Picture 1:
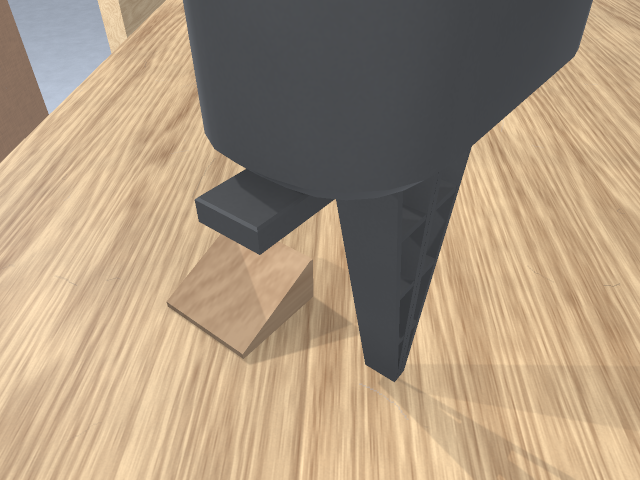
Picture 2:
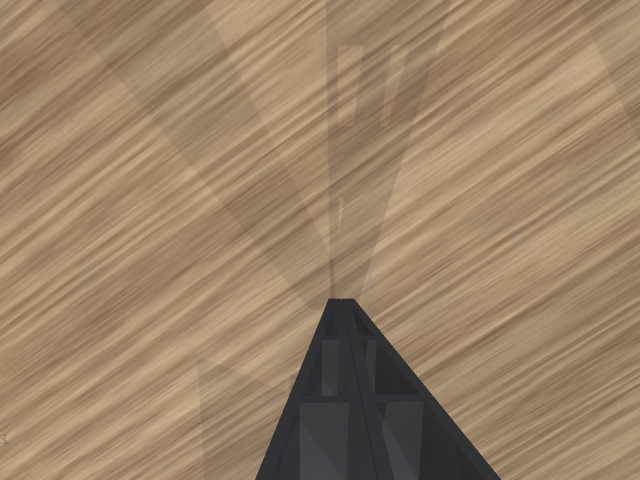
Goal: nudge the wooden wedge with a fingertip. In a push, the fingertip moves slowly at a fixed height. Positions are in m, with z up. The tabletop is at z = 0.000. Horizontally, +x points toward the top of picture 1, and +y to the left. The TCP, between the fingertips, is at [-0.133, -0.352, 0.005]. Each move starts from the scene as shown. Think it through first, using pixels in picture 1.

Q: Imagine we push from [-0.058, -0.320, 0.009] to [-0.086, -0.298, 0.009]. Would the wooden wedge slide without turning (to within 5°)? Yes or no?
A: Center of mass: [248, 281]
Path: [304, 236] to [252, 276]
The line of the push goes through the center of mass.
That leaves almost no lever to turn it.
Answer: Yes

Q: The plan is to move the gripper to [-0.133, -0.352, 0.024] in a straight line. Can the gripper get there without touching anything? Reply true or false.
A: Path of the gripper's tip: [384, 367] to [388, 333]
Height above the table: 0.005 m to 0.024 m
Nothing is in the way.
Answer: true

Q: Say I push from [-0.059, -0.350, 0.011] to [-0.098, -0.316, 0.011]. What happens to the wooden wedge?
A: Center of mass: [248, 281]
Path: [365, 233] to [292, 292]
Looking along the push, its line passes 0.022 m left of the center of mass.
Pushing on the left turns it clockwise.
Answer: It slides, and turns clockwise by about 25° (seen from above).

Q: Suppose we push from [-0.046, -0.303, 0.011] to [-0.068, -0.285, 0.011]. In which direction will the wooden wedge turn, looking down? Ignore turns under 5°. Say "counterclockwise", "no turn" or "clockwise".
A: Center of mass: [248, 281]
Path: [269, 219] to [229, 247]
Looking along the push, its line passes 0.021 m right of the center of mass.
Pushing on the right turns it counterclockwise.
Answer: counterclockwise
